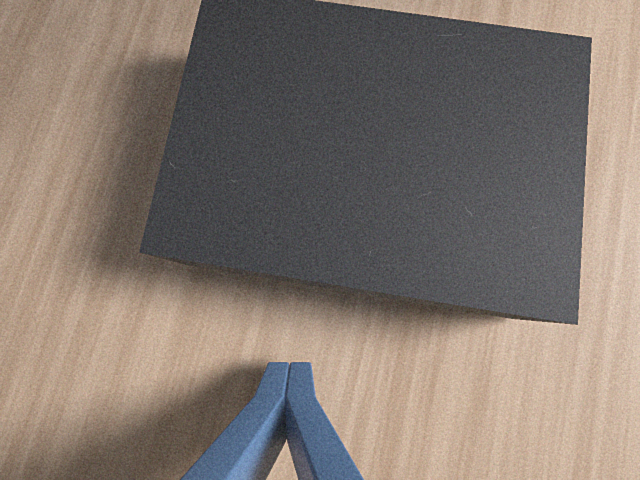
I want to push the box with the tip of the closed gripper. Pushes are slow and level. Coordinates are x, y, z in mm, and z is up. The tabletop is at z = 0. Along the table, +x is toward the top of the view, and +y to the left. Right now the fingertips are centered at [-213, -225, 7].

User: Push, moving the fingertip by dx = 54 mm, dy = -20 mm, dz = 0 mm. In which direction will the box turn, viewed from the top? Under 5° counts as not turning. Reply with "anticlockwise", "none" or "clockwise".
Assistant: none
